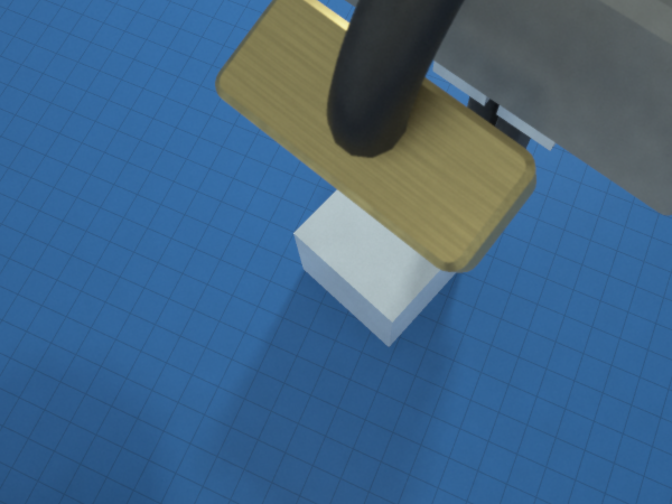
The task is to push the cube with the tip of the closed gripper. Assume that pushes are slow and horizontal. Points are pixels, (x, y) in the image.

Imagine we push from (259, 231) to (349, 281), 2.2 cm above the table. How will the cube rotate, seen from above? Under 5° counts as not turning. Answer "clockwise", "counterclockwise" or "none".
counterclockwise

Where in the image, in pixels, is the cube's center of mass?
(385, 248)

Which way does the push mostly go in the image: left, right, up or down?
right
